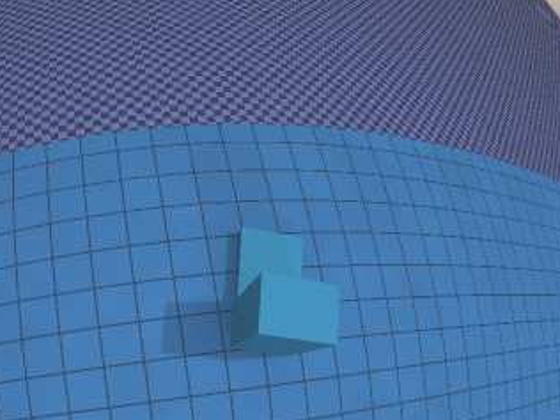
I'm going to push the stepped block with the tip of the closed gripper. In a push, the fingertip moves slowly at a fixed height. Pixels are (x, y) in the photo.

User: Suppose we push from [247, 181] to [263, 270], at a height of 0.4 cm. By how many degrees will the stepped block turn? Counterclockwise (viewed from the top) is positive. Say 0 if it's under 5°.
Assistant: 0
